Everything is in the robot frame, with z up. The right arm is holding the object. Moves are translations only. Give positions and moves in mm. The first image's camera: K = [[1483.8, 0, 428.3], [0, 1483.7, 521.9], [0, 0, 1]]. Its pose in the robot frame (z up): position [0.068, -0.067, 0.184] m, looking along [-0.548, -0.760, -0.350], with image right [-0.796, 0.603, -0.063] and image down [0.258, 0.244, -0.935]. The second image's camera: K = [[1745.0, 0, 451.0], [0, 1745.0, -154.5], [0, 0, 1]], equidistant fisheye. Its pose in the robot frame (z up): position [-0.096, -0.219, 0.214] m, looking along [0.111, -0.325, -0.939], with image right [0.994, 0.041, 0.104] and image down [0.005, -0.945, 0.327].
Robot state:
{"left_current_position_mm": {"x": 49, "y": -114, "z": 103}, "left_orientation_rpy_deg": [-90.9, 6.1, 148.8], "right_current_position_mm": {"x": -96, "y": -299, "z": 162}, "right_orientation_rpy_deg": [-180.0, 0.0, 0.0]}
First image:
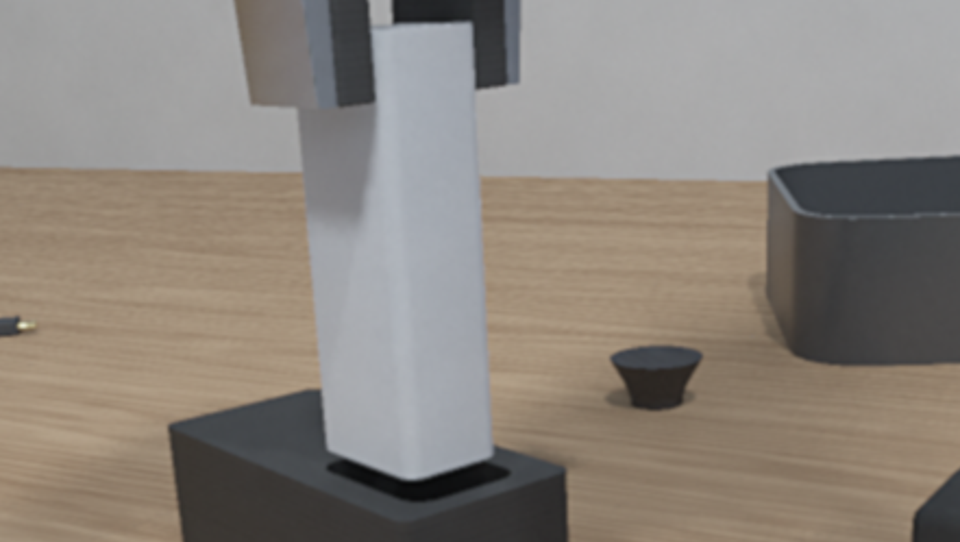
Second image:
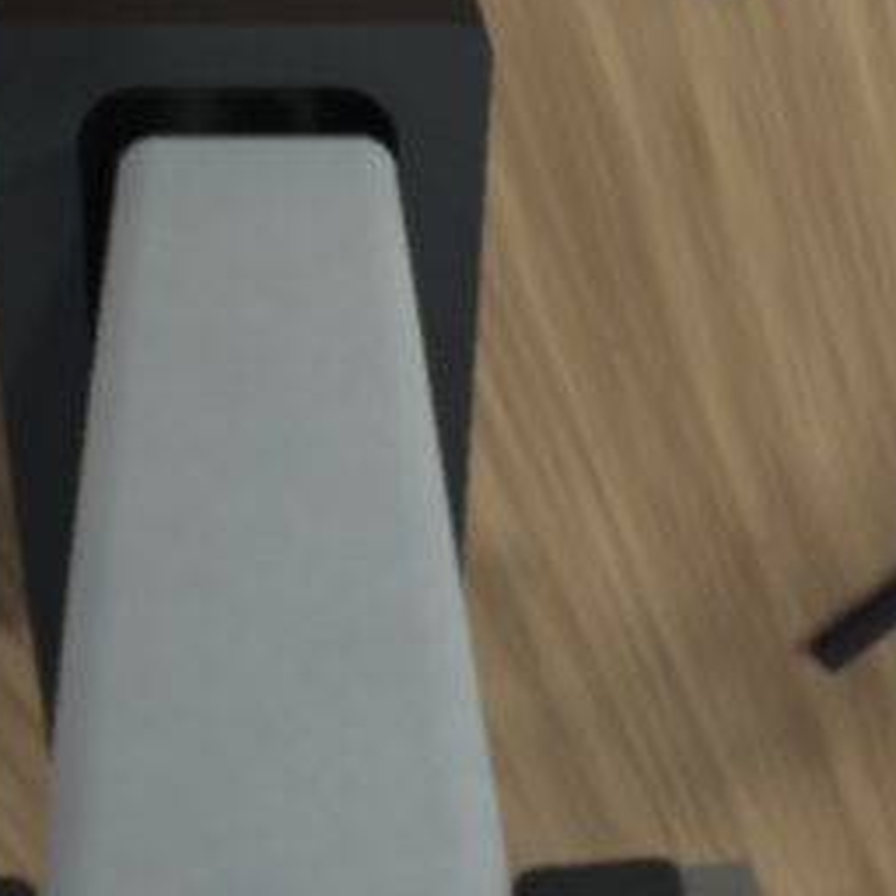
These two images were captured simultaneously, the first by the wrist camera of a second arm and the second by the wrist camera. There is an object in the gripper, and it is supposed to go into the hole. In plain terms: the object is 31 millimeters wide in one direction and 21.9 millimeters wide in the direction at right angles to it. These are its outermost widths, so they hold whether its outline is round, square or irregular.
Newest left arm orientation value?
[-90.9, 6.1, 148.8]
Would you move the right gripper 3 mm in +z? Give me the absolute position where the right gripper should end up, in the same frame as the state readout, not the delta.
{"x": -96, "y": -299, "z": 165}
